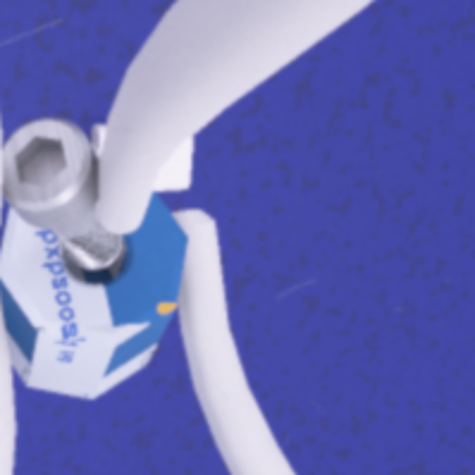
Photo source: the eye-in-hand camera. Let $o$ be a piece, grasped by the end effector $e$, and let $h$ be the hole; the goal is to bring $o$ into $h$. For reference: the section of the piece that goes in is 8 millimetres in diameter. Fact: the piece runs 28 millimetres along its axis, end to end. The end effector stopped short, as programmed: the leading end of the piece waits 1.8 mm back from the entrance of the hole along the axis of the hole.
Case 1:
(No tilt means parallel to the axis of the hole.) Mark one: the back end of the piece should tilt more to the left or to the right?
right
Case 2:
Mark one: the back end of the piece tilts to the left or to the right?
left
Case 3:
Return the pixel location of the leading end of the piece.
(96, 244)
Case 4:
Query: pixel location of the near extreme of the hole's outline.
(86, 281)
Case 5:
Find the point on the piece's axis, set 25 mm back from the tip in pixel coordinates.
(47, 170)
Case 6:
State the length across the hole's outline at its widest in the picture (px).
66 px
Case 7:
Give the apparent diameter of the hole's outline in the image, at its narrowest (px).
61 px
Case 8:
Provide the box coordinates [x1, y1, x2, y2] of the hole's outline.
[62, 221, 127, 282]
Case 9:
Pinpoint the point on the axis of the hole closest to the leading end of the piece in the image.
(96, 247)
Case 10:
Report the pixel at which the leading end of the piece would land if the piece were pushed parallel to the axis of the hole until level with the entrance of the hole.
(95, 249)
